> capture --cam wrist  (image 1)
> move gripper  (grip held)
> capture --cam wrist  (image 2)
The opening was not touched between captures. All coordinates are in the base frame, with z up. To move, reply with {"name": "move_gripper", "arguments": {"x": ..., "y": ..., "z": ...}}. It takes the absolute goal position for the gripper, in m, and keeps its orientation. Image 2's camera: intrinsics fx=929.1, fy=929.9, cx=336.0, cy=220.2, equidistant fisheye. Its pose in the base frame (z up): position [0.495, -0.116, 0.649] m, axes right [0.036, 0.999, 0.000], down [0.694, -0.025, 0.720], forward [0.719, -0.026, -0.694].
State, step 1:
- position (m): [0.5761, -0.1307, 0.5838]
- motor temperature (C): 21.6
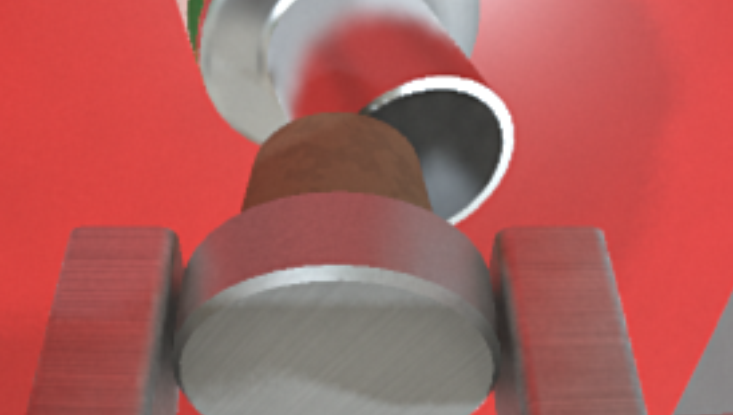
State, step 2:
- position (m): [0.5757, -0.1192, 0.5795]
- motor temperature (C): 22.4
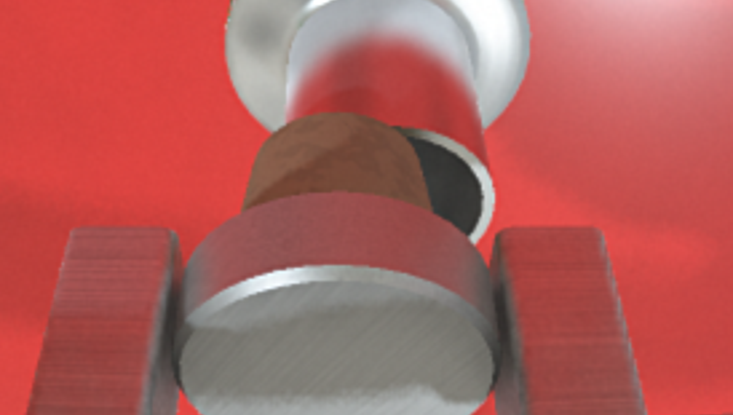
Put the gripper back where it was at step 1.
{"name": "move_gripper", "arguments": {"x": 0.5761, "y": -0.1307, "z": 0.5838}}
